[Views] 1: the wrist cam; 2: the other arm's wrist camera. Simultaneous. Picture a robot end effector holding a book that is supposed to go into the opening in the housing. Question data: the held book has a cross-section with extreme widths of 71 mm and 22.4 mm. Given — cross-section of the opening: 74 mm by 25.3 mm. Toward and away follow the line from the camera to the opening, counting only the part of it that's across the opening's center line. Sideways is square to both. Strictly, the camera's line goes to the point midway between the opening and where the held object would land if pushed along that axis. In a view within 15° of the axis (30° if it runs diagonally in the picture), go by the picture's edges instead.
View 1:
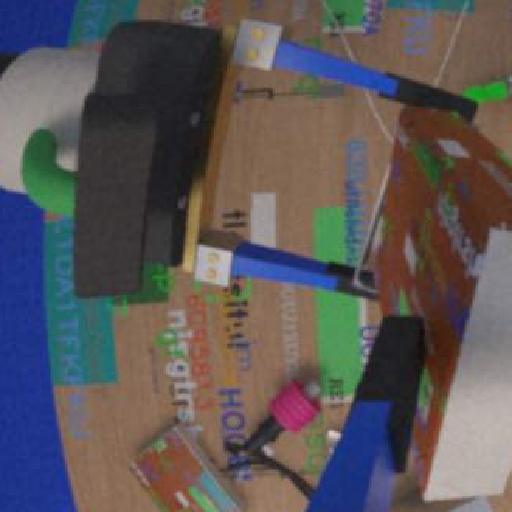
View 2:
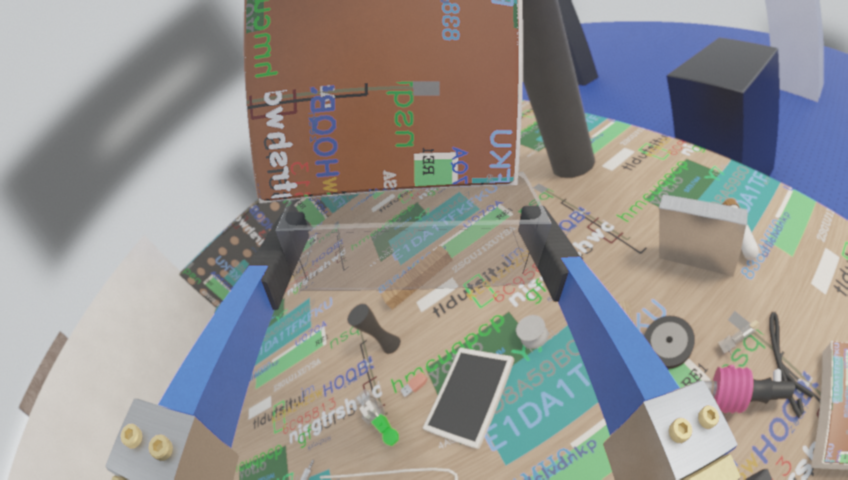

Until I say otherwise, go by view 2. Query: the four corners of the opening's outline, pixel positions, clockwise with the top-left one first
(303, 178), (521, 173), (545, 219), (281, 226)
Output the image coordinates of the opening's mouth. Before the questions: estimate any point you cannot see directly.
(412, 195)
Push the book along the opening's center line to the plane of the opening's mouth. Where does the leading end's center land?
(388, 196)
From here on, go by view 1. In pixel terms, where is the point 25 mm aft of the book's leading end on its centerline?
(425, 226)
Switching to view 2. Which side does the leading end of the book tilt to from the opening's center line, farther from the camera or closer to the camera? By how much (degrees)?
18° closer
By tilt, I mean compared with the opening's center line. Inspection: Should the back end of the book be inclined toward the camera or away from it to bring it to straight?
The back end should be inclined 18° toward the camera.
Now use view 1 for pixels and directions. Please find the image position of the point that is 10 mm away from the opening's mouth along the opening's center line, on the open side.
(406, 221)
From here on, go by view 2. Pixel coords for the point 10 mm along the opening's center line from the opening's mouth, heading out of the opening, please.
(412, 165)
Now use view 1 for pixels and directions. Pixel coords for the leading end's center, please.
(413, 199)
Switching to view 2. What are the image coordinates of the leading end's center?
(387, 181)
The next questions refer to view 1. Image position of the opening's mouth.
(410, 213)
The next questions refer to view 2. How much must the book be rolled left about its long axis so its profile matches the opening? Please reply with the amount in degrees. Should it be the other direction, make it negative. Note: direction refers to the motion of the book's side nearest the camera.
9
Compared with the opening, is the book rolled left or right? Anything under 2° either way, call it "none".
right
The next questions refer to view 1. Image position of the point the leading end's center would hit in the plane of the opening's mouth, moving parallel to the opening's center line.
(415, 196)
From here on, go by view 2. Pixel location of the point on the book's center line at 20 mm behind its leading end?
(384, 111)
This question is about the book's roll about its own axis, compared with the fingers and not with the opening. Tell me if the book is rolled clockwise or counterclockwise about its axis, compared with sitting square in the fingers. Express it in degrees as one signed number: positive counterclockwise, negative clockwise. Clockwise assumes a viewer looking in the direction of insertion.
-14
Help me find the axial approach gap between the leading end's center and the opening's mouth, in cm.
0.49
